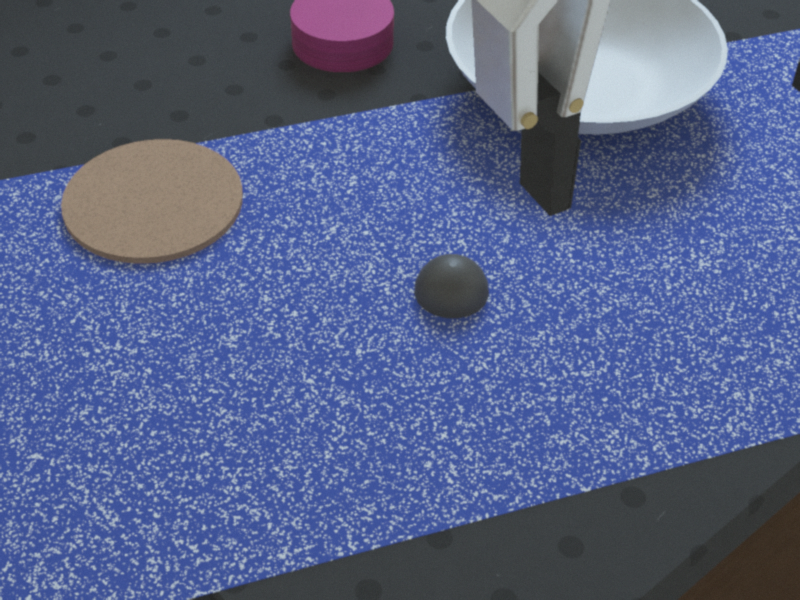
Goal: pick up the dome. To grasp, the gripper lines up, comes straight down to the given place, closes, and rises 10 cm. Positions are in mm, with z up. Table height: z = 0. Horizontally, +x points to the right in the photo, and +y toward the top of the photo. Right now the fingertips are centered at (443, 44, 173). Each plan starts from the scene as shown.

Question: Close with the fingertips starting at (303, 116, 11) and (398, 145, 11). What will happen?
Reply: It slips out of the fingers as they lift.

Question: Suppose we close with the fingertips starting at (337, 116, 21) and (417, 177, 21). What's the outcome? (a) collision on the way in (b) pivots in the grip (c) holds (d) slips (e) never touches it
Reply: e
